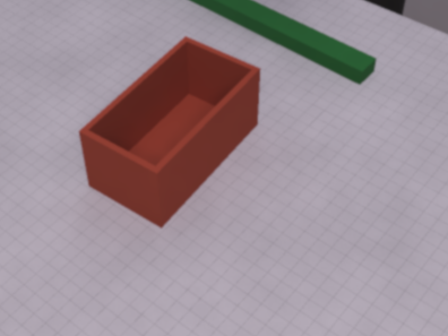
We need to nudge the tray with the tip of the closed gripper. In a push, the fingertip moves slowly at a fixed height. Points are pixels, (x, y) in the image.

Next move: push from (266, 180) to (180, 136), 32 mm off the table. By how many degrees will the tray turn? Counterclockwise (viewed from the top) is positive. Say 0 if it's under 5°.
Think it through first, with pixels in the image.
In the image, it goes mostly left.
The center of mass is at (174, 132). Projected to the push's height, it's at (173, 119).
The push's line passes below the center of mass.
Pushing left, below the center of mass, turns it clockwise.
Answer: -16
